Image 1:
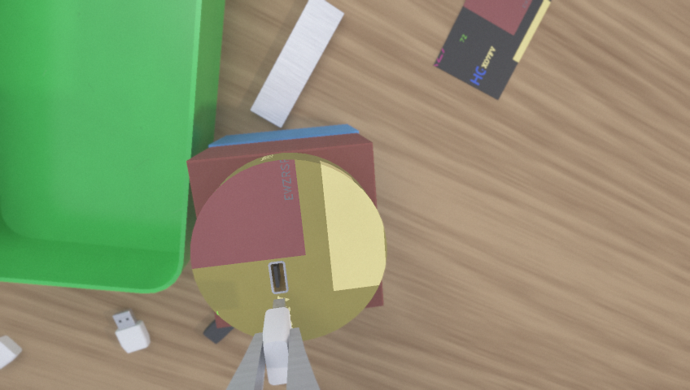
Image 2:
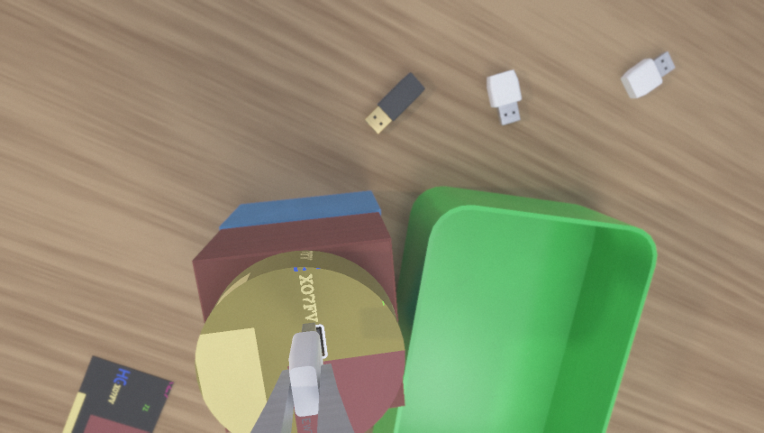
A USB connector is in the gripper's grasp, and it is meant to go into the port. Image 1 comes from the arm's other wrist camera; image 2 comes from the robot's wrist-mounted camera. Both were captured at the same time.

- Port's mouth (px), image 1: x=278, y=277
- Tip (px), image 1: x=281, y=312
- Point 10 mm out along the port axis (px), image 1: x=277, y=288
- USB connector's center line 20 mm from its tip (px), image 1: x=279, y=343
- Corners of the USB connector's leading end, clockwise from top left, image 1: x=273, y=299, x=285, y=297, x=288, y=325, x=277, y=326
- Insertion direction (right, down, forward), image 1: [-0.11, -0.24, 0.97]
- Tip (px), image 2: x=310, y=338
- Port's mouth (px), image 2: x=316, y=342
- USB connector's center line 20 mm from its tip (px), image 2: x=307, y=370
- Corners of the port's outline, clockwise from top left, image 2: x=307, y=328, x=321, y=326, x=325, y=356, x=312, y=357
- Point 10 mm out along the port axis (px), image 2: x=315, y=356
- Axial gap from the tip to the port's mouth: 13 mm
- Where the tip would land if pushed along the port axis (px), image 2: x=312, y=321
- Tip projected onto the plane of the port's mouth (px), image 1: x=282, y=296
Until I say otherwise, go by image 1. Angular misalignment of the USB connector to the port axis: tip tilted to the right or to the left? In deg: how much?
1° left
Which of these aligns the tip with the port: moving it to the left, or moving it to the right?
Left
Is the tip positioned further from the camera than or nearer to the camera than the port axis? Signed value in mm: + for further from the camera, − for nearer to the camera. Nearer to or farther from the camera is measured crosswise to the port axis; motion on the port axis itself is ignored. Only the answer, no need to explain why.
8
